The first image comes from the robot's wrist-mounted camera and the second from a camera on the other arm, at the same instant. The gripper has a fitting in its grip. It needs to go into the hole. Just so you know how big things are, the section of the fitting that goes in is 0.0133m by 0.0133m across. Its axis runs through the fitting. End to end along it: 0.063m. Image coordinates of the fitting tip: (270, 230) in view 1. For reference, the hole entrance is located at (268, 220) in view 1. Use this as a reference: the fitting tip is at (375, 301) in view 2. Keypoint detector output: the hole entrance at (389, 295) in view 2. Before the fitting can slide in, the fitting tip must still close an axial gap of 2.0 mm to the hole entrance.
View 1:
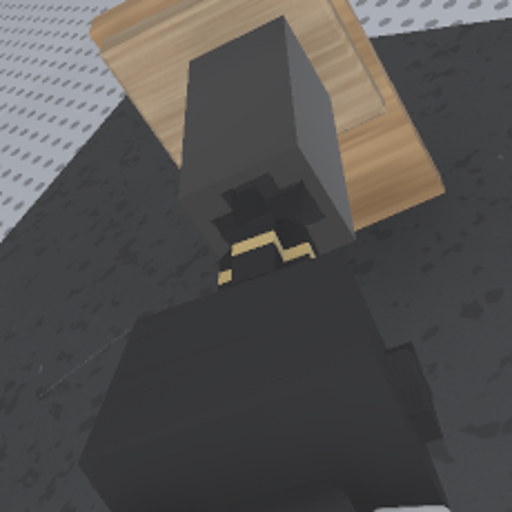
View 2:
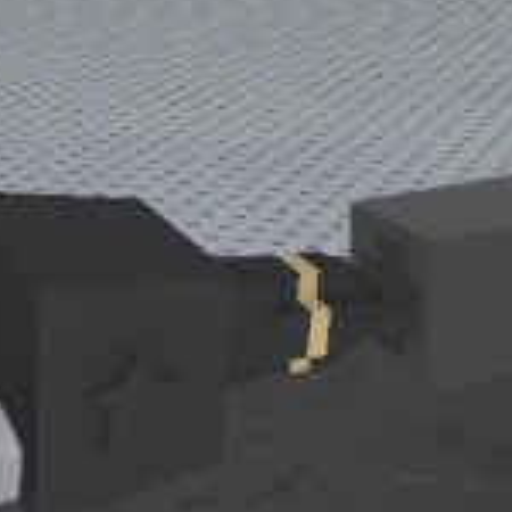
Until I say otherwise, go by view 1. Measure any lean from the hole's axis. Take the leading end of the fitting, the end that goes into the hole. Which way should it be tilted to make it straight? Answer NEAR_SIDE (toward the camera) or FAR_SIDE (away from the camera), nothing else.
NEAR_SIDE
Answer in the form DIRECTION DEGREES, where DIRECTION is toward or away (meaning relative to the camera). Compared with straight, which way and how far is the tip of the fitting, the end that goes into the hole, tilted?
away 4.3
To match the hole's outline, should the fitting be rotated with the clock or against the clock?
against
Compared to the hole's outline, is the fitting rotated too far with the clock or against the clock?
with
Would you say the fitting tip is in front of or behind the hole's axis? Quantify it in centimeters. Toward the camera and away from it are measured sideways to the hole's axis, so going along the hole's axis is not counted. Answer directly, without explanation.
behind, 0.04 cm
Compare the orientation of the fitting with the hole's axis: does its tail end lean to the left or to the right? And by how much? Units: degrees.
left, 0.8°
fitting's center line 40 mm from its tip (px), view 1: (276, 429)
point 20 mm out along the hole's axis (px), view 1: (273, 311)
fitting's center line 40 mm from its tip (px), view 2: (82, 340)
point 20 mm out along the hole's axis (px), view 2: (250, 323)
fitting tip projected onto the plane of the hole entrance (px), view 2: (389, 298)
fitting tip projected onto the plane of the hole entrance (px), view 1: (270, 222)
